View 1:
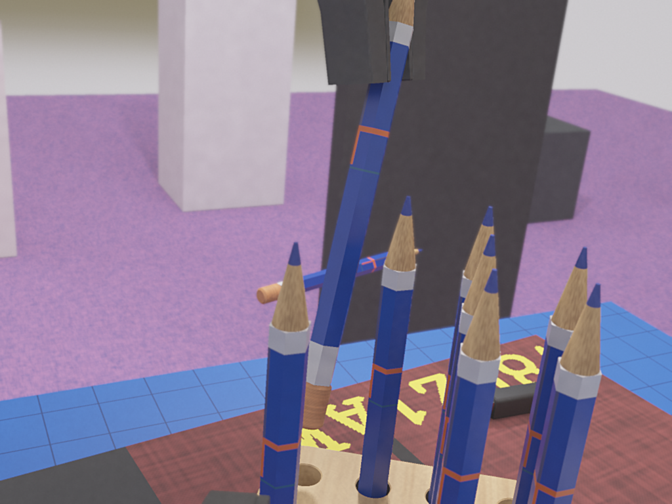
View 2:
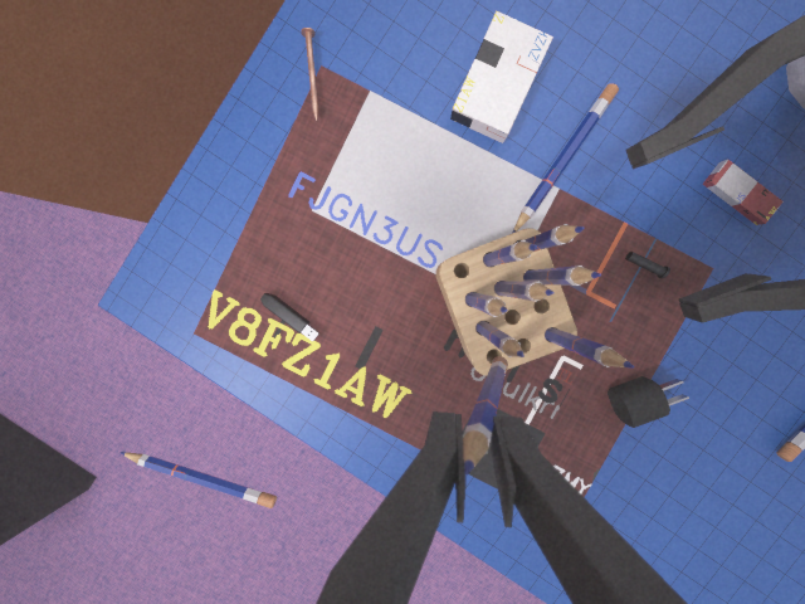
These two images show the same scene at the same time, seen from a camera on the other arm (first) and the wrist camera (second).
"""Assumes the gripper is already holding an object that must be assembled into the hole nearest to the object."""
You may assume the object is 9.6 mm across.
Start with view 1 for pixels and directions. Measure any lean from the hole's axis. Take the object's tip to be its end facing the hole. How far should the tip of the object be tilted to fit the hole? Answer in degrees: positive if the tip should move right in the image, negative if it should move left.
+7.9°
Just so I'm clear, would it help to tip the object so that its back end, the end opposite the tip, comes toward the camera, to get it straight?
Yes
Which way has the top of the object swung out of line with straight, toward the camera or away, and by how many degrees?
Away from the camera, 14.8°
